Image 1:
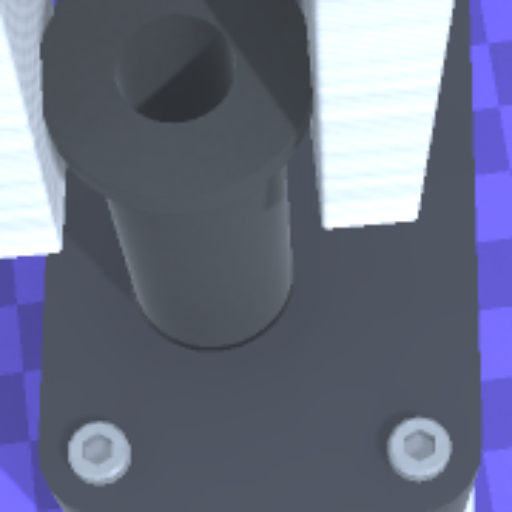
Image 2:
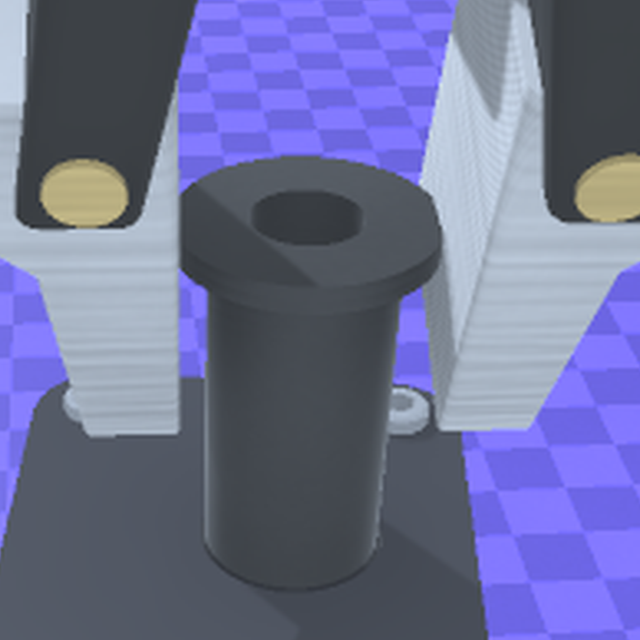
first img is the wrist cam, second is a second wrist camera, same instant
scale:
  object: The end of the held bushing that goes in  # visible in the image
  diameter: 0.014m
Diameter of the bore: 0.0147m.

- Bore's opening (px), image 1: (212, 273)
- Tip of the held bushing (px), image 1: (212, 272)
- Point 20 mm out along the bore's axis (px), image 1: (187, 137)
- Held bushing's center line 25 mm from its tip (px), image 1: (179, 93)
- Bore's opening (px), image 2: (290, 532)
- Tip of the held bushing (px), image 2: (290, 531)
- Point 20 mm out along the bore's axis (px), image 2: (302, 317)
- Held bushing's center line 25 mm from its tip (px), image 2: (305, 252)
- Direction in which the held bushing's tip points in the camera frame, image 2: [0.00, 0.74, 0.67]
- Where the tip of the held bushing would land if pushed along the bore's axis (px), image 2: (290, 532)
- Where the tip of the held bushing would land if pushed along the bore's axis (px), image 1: (212, 273)
